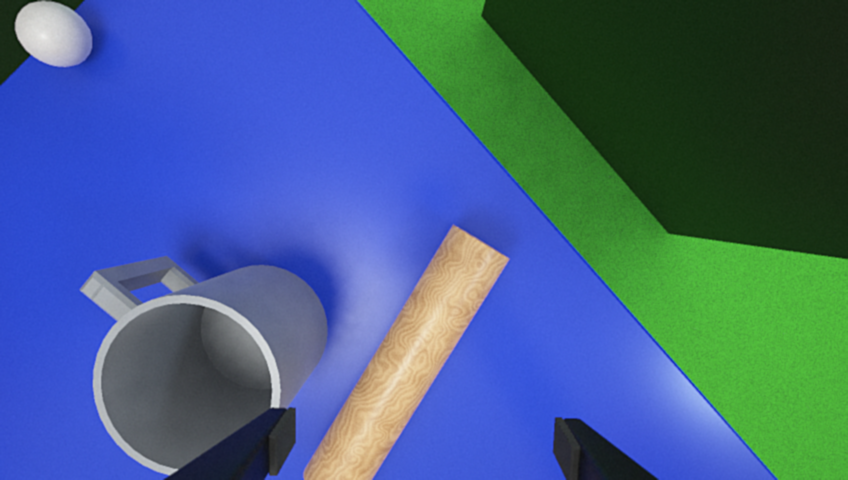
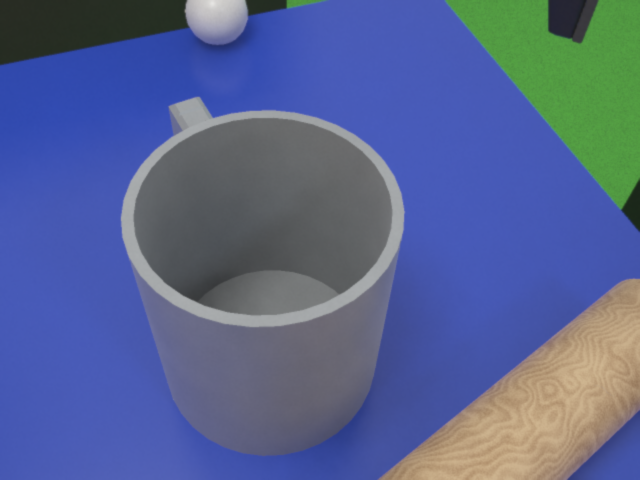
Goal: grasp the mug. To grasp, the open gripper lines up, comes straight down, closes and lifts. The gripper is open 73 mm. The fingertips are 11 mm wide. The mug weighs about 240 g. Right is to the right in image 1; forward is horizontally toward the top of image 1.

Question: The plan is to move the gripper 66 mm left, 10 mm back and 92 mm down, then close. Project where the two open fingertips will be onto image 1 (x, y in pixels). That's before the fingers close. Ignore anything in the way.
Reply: (218, 351) and (367, 356)

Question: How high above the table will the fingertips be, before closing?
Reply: 68 mm

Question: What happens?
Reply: It's held firmly, and lifts cleanly.
